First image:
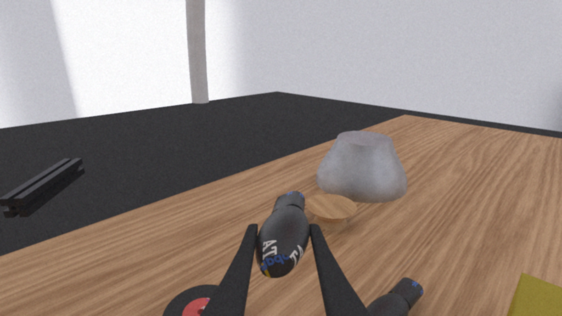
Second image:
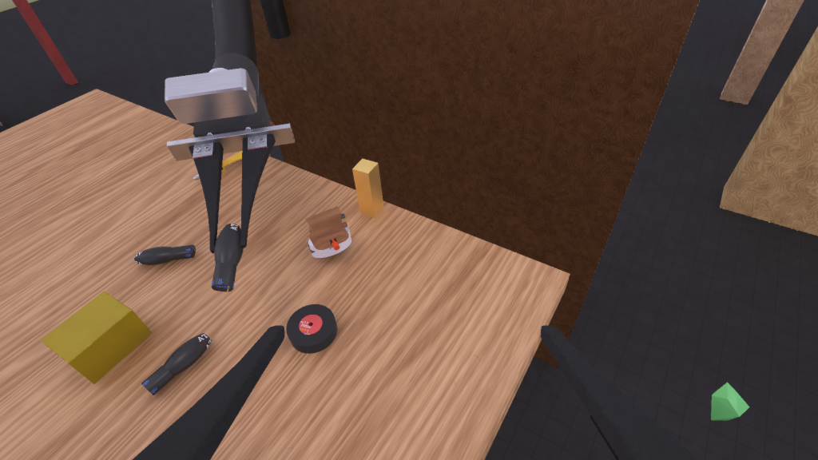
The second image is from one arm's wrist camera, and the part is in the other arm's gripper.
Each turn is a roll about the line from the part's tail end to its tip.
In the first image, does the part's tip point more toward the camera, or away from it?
away

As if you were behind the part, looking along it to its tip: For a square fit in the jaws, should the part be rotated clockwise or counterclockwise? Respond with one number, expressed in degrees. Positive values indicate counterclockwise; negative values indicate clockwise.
-24
